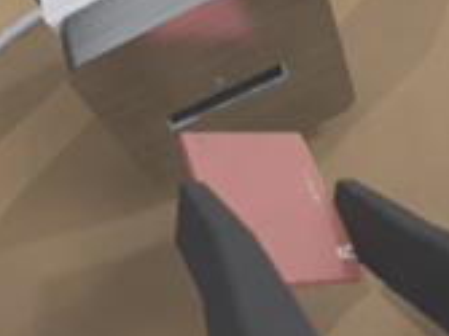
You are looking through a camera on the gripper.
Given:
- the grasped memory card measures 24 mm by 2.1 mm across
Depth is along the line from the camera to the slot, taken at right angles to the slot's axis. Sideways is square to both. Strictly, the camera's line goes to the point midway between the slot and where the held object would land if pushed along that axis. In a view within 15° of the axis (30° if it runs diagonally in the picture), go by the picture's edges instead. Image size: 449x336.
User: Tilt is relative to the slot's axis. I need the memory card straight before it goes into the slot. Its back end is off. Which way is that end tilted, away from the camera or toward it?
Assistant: Toward the camera.
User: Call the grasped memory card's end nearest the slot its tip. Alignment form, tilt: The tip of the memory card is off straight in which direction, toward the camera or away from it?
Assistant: The tip is off straight by 7° away from the camera.
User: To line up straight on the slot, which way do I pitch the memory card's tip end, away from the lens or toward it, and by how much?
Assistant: Toward the lens, 7°
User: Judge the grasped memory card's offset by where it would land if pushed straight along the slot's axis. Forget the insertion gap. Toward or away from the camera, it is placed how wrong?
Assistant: Too much toward the camera
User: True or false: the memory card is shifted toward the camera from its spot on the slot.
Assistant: True
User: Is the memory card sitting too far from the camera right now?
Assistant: No
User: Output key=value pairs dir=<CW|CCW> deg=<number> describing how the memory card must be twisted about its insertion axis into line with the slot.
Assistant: dir=CCW deg=35
